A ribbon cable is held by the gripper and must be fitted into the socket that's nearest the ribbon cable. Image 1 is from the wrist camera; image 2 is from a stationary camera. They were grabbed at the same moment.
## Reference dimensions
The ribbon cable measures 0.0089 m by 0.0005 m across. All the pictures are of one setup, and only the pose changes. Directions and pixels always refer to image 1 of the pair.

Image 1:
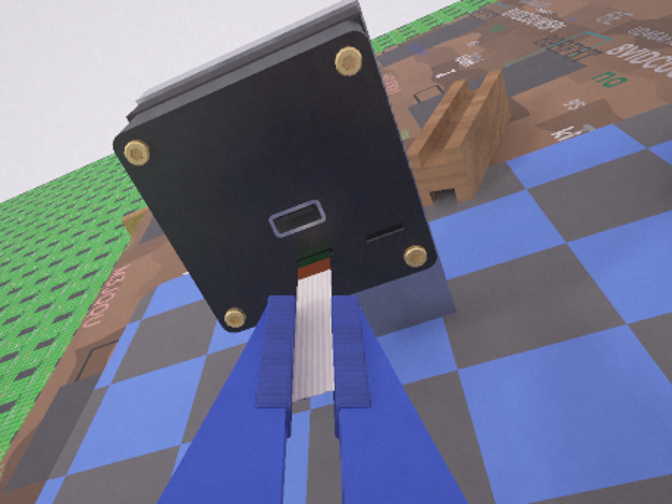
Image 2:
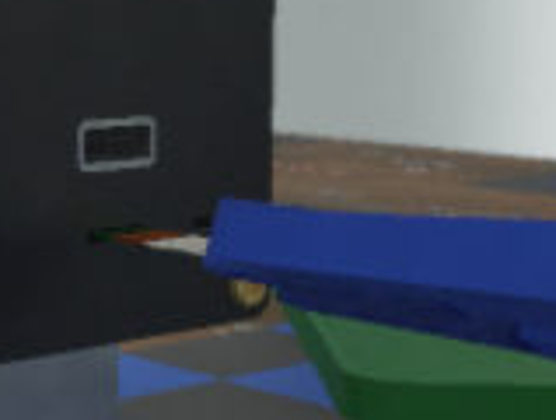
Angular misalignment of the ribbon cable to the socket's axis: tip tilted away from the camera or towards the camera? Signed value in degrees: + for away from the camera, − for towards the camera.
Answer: 0
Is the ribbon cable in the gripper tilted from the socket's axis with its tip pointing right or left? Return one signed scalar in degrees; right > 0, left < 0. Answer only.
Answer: 0
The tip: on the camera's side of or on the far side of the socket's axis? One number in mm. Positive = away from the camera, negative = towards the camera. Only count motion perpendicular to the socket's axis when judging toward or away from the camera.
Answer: -0.3
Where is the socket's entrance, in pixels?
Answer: [314, 257]
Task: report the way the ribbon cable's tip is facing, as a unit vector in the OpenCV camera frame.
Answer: [0.01, -0.55, 0.83]

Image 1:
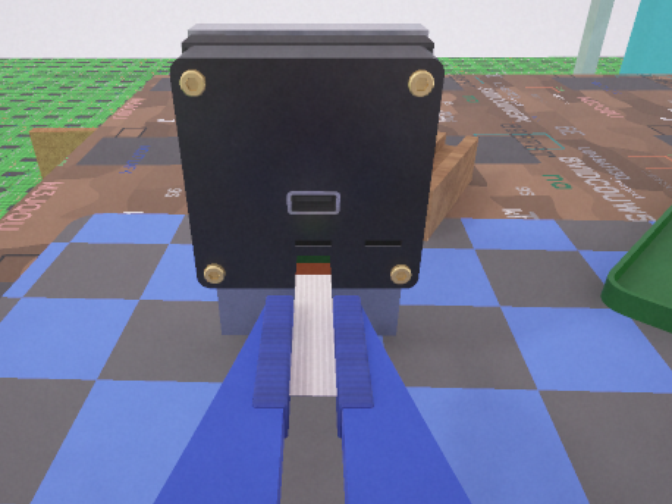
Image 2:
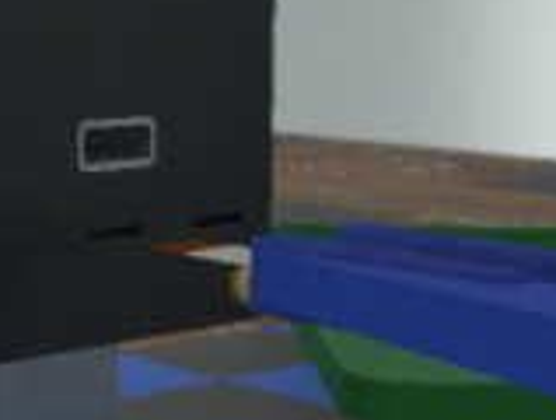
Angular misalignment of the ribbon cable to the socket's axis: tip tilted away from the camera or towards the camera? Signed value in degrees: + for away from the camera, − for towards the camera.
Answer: 0
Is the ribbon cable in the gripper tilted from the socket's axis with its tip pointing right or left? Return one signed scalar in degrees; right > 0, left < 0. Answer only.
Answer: 0
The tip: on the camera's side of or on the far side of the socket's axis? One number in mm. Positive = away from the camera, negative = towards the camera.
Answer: 0.0
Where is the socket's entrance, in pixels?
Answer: [313, 243]
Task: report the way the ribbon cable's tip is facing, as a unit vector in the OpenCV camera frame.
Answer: [0.01, -0.55, 0.83]

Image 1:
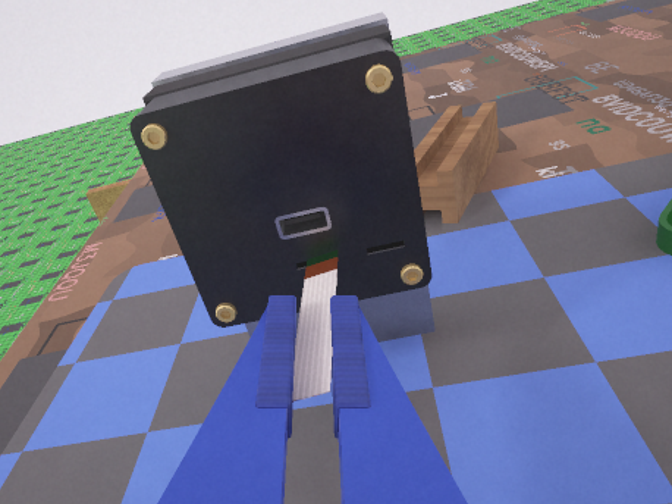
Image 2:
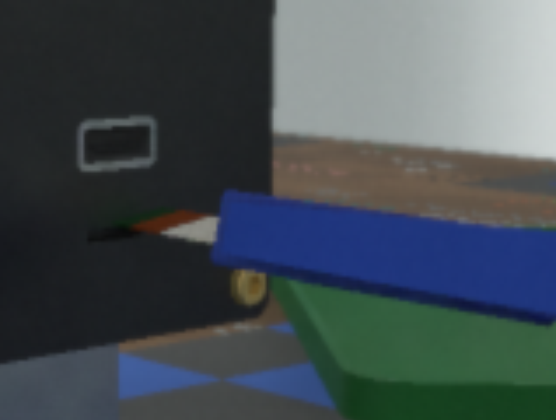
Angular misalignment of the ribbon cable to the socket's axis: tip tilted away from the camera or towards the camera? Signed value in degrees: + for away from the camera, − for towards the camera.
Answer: -1
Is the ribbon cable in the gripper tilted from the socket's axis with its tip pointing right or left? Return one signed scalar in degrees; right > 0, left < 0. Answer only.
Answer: 4
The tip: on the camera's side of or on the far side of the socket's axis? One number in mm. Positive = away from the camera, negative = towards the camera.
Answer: -2.9
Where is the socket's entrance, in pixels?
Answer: [314, 262]
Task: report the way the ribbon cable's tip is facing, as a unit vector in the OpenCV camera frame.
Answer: [0.07, -0.57, 0.82]
